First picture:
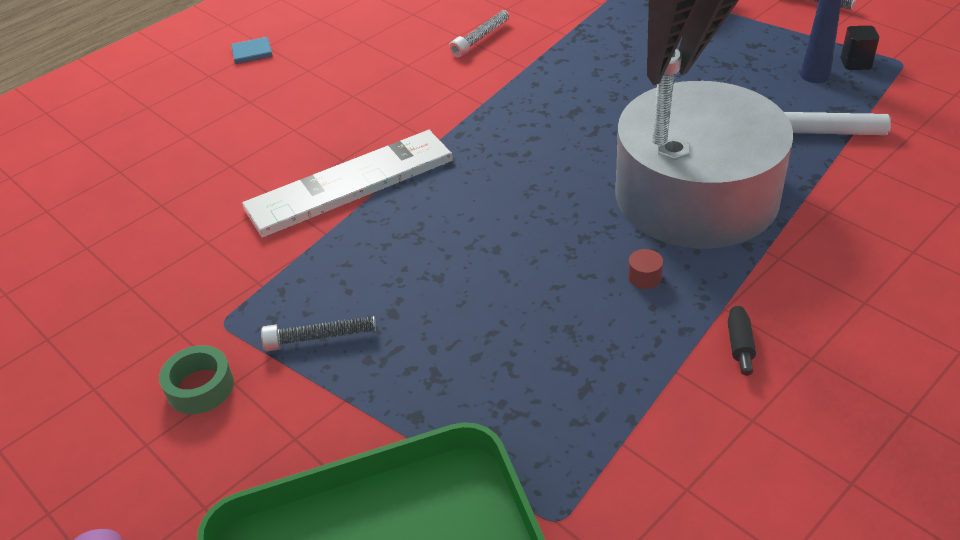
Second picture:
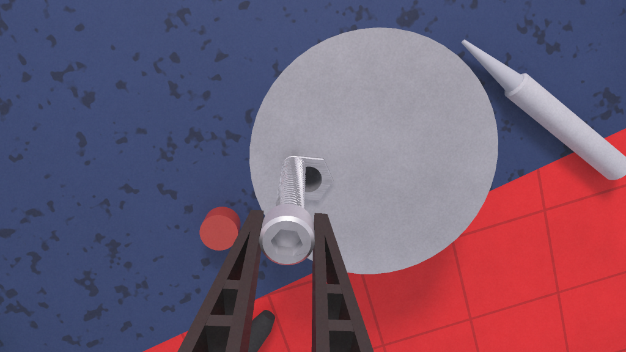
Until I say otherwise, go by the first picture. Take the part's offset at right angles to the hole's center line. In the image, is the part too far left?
Yes
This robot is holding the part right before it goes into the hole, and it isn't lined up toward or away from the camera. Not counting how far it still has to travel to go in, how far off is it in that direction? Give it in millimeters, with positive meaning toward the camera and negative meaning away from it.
-1 mm
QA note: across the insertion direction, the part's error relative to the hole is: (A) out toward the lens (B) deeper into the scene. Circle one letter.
B
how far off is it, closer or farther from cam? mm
farther, 1 mm
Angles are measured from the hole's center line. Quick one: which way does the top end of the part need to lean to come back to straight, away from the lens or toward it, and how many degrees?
Away from the lens, 6°
